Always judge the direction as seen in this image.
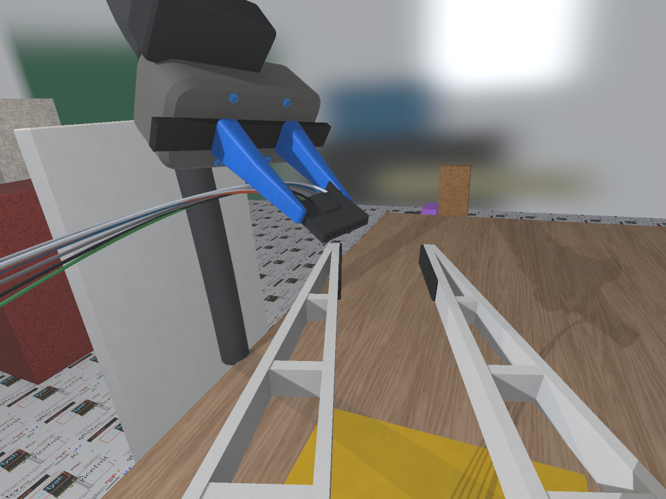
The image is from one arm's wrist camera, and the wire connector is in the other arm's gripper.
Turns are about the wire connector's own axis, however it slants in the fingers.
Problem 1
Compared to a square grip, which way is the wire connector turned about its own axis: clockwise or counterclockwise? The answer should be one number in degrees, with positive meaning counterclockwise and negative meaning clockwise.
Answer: 14
